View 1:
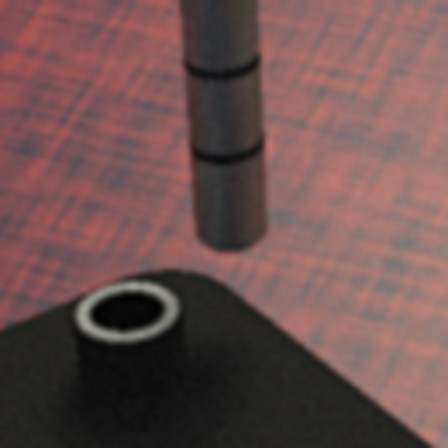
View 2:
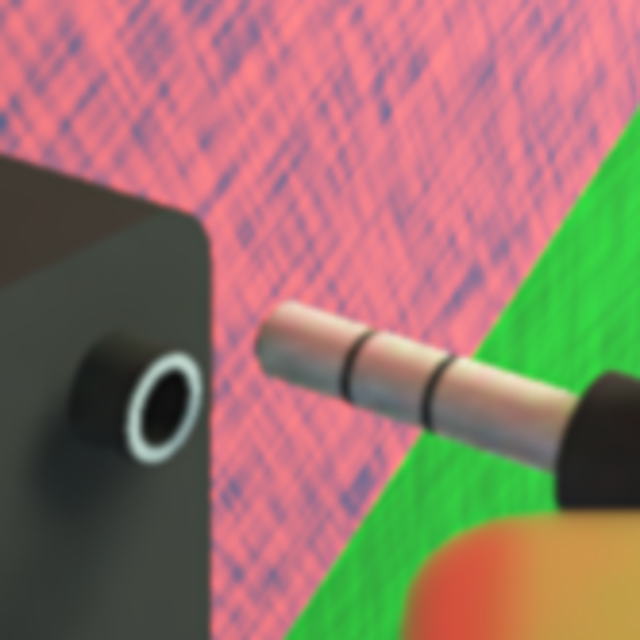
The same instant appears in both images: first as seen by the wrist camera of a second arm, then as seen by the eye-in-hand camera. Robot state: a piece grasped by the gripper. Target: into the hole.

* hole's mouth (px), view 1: (127, 311)
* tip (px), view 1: (232, 240)
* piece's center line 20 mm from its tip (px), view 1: (219, 21)
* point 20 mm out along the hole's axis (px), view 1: (107, 94)
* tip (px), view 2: (270, 336)
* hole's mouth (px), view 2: (165, 408)
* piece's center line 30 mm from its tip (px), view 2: (592, 444)
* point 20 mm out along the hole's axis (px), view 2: (379, 485)
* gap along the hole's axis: 1 mm
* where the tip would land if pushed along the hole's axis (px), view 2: (258, 332)
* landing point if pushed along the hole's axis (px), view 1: (232, 252)

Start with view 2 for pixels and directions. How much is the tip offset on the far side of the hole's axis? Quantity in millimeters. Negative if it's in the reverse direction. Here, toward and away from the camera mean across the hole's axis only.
9

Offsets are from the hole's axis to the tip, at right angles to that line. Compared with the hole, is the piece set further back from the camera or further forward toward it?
Further back

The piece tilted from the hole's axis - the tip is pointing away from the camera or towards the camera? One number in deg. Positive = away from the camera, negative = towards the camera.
0.0
